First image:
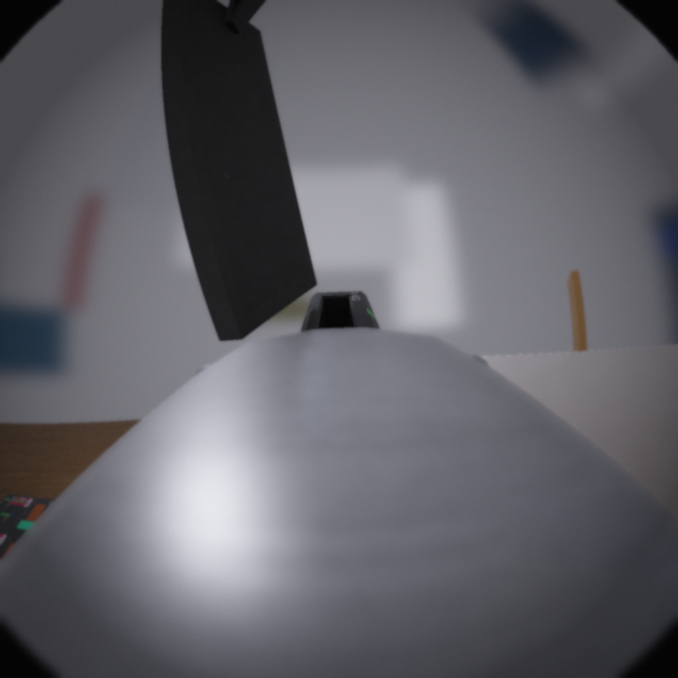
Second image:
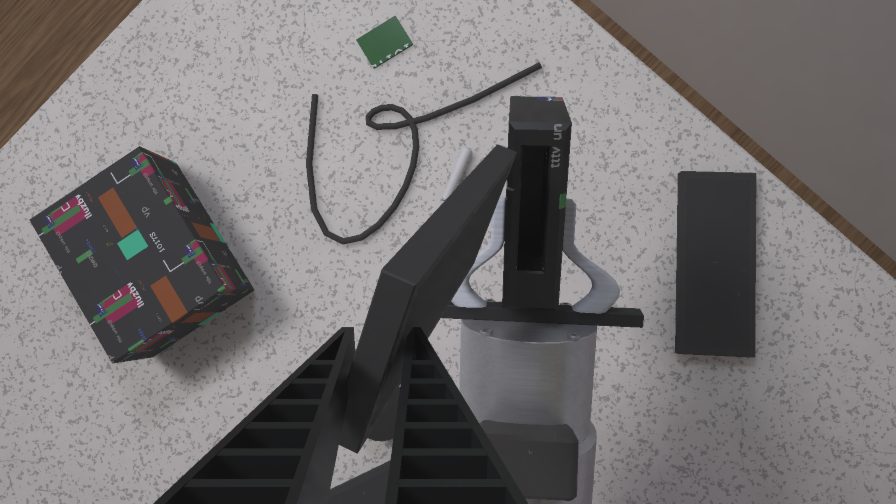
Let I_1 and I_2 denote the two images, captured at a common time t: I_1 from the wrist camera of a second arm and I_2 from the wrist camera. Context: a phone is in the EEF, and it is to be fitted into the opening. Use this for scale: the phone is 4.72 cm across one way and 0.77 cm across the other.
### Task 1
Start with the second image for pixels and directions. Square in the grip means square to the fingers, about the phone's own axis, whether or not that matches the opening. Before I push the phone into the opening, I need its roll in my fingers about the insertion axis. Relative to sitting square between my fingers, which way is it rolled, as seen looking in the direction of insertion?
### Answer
Clockwise
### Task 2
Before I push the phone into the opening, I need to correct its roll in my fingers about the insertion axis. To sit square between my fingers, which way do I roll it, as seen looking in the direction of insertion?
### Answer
Counterclockwise
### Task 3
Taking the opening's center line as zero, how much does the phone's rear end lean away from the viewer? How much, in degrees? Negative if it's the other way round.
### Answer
-1
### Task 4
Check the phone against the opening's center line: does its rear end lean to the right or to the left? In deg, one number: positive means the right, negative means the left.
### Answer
-10
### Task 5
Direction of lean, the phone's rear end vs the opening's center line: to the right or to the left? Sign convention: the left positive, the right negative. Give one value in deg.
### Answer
10
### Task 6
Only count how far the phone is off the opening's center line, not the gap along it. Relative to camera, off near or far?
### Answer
Near
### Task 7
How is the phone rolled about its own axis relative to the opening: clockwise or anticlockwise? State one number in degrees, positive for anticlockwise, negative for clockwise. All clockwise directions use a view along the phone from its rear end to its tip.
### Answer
-18
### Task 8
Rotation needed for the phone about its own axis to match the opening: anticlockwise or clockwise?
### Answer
anticlockwise
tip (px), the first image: [277, 307]
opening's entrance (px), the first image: [336, 316]
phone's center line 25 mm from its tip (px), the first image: [256, 227]
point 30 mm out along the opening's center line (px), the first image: [331, 212]
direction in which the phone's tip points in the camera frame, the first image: [0.20, 0.90, 0.38]
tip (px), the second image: [485, 205]
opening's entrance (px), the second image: [532, 211]
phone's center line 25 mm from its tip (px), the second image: [469, 227]
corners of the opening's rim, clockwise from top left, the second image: [522, 147], [549, 147], [542, 272], [517, 271]
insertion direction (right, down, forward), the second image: [0.10, -0.38, 0.92]
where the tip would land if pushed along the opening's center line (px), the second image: [485, 203]
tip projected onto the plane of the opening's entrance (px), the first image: [278, 316]
